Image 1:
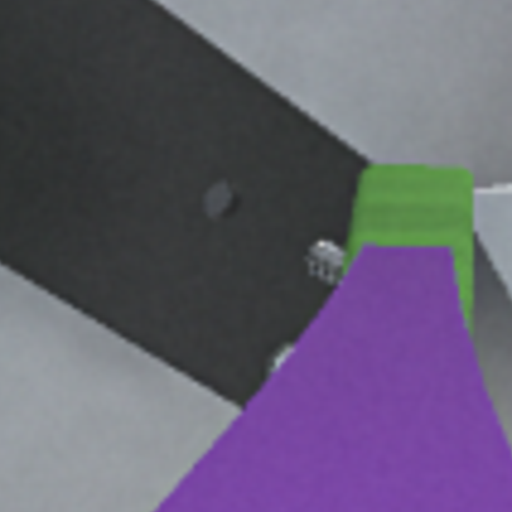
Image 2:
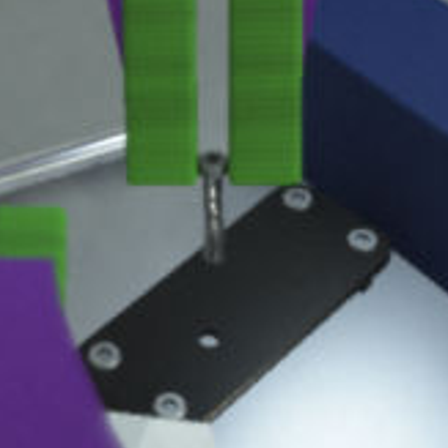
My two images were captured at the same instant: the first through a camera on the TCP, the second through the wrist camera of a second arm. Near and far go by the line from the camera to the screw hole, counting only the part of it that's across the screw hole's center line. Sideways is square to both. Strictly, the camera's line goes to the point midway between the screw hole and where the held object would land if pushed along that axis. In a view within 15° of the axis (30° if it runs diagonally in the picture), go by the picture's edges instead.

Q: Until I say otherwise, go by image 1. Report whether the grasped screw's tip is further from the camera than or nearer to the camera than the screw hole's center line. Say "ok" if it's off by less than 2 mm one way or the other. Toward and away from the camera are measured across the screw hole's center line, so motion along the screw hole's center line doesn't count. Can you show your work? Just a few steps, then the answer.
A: Image 1: tip at (322, 257), screw hole at (222, 201)
Image 2: tip at (214, 257), screw hole at (209, 337)
Let g be the gap along the axis, d the offset away from image 1's camera, and s the offset downward in image 1
s ≈ 0.7 mm
In image 1 it looks 9.1 mm out along the axis: 0.5 g + 0.87 d = 9.1
In image 2 it looks 12.6 mm out along the axis: 0.61 g - 0.69 d + 0.39 s = 12.6
Solving: g = 19.4 mm, d = -0.7 mm
Answer: ok
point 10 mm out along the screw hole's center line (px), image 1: (276, 226)
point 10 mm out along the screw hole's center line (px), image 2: (212, 300)
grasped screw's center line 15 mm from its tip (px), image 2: (213, 185)
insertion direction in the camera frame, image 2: [0.03, 0.66, 0.75]
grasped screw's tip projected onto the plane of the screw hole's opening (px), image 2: (208, 333)
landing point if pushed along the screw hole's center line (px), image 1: (213, 205)
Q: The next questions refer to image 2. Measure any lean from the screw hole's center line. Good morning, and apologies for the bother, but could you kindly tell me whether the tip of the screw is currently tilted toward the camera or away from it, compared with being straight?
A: Toward
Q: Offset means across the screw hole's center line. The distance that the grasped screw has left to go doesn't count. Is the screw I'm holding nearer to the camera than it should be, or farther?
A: It's farther than it should be.
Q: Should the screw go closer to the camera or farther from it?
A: Closer
